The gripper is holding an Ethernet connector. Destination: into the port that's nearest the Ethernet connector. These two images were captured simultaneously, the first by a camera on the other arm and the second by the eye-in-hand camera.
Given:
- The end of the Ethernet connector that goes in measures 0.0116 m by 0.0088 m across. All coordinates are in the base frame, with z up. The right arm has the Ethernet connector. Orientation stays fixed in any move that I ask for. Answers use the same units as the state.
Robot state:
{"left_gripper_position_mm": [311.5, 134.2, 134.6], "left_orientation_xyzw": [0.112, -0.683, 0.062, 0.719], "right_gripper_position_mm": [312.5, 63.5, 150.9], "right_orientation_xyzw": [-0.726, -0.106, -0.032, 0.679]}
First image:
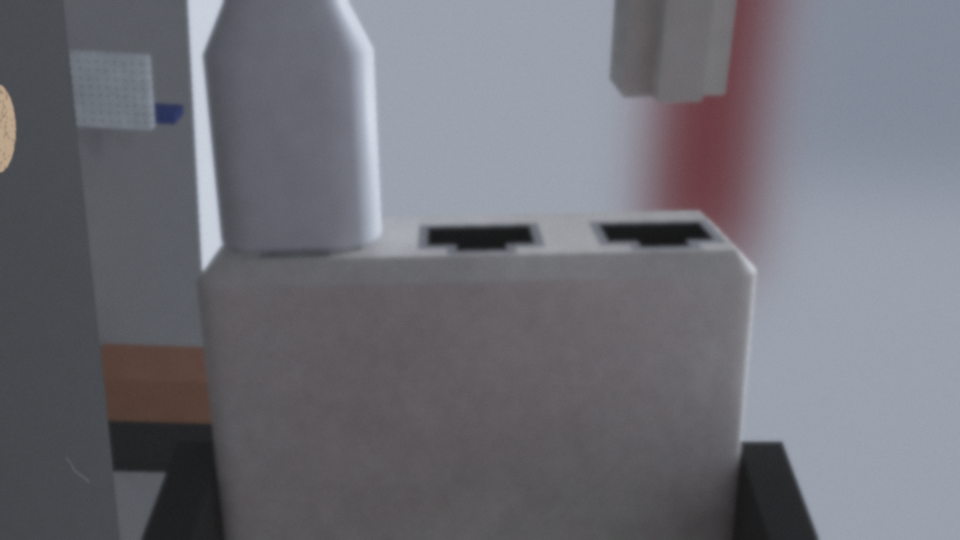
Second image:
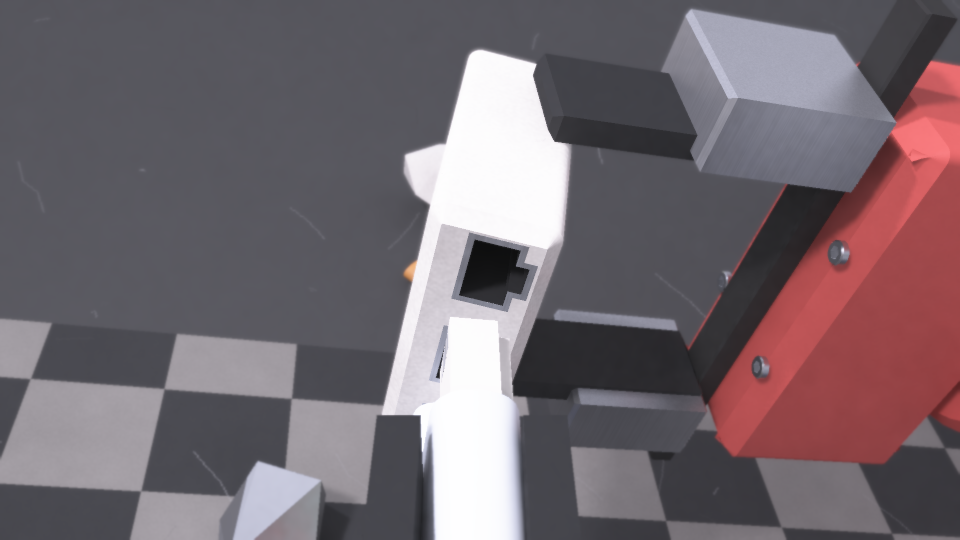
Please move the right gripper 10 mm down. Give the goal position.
[312.5, 63.5, 140.9]
